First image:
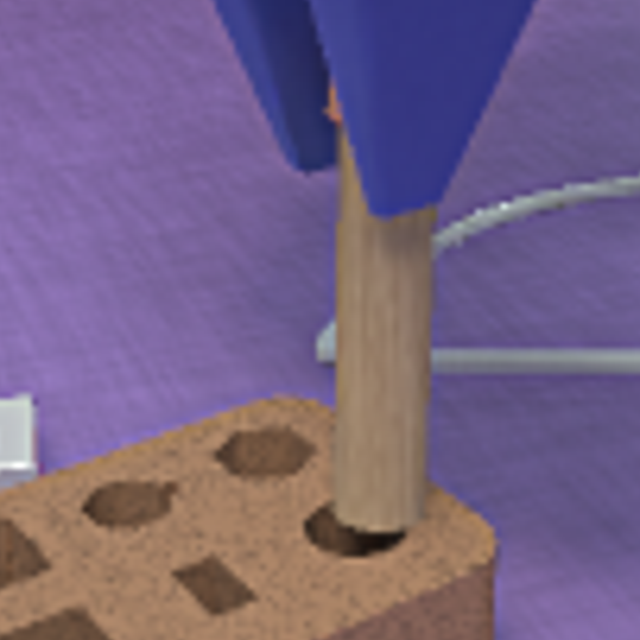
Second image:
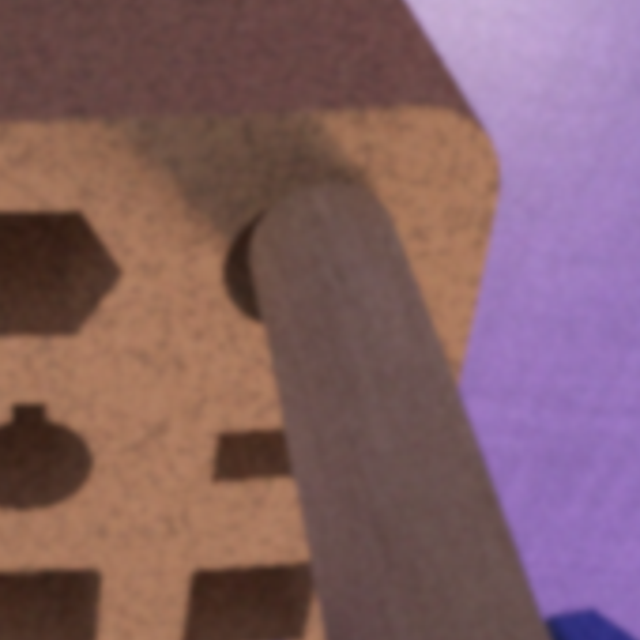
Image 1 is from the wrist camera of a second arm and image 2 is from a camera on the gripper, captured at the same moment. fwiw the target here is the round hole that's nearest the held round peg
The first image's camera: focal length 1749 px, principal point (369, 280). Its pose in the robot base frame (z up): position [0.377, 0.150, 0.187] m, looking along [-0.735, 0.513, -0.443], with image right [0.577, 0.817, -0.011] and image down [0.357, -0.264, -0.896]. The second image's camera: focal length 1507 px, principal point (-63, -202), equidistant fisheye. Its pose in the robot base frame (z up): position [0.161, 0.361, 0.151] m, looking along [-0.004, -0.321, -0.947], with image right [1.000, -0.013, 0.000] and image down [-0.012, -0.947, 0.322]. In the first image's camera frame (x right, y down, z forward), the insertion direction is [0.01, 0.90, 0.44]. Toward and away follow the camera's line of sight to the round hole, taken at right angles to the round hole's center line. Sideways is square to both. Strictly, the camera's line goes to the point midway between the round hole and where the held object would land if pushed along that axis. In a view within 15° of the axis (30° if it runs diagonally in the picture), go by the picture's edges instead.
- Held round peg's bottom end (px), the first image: (379, 509)
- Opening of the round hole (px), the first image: (356, 526)
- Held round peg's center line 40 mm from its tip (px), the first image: (385, 260)
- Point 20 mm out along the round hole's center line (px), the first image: (354, 412)
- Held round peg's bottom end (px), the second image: (324, 248)
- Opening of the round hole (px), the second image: (304, 264)
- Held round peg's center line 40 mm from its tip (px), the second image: (403, 525)
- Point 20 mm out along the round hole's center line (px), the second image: (351, 400)
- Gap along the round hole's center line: 2.2 mm
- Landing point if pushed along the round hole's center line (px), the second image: (318, 234)
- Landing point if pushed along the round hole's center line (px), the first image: (379, 522)
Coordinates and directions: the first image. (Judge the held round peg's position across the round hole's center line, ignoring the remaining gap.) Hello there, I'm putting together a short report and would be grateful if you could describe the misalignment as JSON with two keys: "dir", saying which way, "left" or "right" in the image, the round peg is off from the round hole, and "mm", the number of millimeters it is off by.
{"dir": "right", "mm": 3.4}
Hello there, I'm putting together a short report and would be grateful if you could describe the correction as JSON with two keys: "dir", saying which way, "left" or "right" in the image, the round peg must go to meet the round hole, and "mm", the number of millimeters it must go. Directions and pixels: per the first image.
{"dir": "left", "mm": 3.4}
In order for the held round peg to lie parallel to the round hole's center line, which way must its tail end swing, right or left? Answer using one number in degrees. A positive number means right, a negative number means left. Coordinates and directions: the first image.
-2
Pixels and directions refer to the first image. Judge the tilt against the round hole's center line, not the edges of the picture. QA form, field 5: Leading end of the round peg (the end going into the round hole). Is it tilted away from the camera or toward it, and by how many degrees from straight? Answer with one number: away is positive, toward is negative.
-7°
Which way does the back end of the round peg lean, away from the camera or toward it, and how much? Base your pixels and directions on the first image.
Away from the camera, 7 degrees.
